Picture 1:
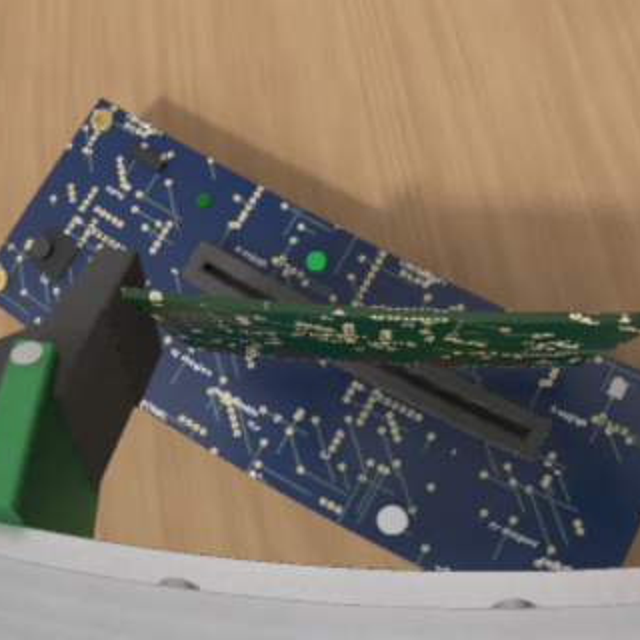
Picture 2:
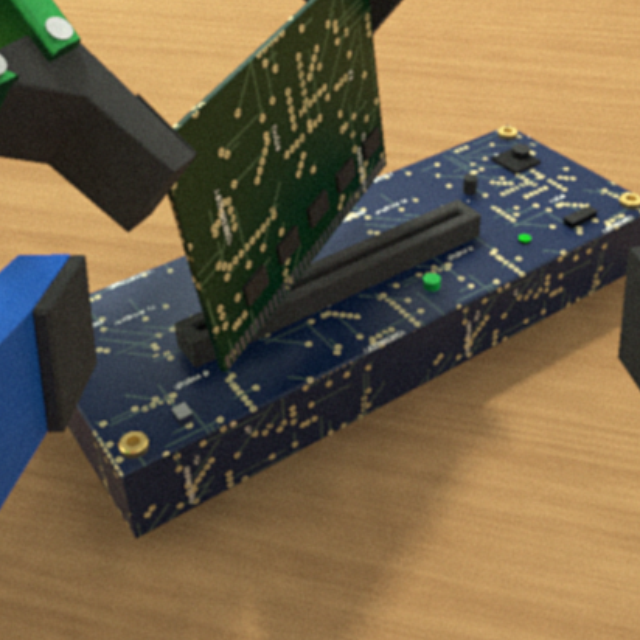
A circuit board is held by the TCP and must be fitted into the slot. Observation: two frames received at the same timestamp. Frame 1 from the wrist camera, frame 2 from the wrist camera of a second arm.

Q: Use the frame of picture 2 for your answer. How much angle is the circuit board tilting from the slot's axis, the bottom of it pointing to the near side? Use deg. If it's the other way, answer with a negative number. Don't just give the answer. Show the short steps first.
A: Bottom at [312, 257]
50 mm back along its center line: [280, 80]
If it were straight, that would be at [304, 69]
The difference has a component of 8.2 px to the near side
At about 2.08 px/mm, that's 8.2 / 2.08 = 3.9 mm
Its top leans asin(3.9 / 50) = 4° that way, so its bottom points to the far side
=> -4
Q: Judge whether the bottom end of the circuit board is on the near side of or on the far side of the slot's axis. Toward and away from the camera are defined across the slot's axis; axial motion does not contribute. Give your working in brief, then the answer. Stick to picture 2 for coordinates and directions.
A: Picture 2: bottom at [312, 257], slot at [337, 264]
Picture 1: bottom at [386, 360], slot at [357, 349]
Let g be the gap along the axis, d the offset away from picture 2's camera, and s the offset to the right in picture 2
s ≈ -6.2 mm
In picture 2 it looks 1.9 mm out along the axis: 0.79 g + 0.61 d + 0.01 s = 1.9
In picture 1 it looks 3.5 mm across the axis (right is positive): -0.99 d + 0.12 s = 3.5
Solving: g = 5.8 mm, d = -4.3 mm
=> Near side
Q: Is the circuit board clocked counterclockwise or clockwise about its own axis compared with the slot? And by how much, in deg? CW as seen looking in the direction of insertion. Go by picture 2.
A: 26 degrees counterclockwise
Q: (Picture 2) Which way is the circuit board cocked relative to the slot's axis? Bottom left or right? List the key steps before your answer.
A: Bottom at [312, 257]
50 mm back along its center line: [280, 80]
If it were straight, that would be at [304, 69]
The difference has a component of 23.7 px left
At about 4.73 px/mm, that's 23.7 / 4.73 = 5.0 mm
Its top leans asin(5.0 / 50) = 6° that way, so its bottom points right
=> Right
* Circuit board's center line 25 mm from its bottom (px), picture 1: [389, 345]
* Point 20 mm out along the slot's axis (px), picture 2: [336, 198]
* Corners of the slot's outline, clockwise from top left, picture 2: [198, 322], [453, 210], [459, 213], [203, 328]
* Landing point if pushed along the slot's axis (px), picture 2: [313, 276]
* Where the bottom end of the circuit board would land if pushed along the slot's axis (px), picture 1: [389, 364]
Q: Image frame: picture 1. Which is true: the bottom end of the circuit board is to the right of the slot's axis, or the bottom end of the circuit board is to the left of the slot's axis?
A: Right
